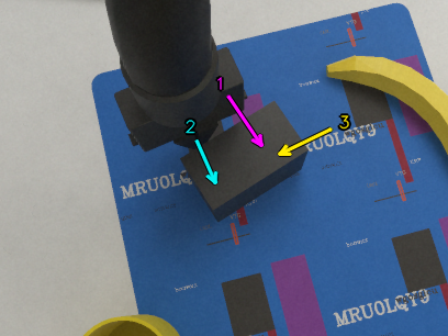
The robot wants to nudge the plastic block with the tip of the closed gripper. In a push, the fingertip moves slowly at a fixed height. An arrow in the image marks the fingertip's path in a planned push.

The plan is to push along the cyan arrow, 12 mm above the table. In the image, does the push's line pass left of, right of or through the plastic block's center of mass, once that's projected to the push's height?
Left of it

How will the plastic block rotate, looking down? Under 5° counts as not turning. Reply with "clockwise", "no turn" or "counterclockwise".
counterclockwise
